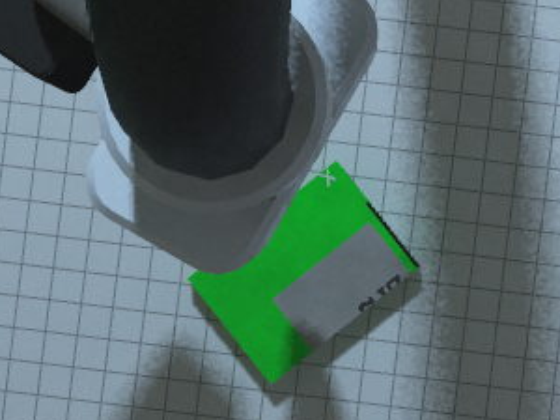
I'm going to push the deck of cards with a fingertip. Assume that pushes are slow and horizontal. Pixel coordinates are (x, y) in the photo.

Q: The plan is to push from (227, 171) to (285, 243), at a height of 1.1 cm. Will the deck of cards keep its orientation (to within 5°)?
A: Yes
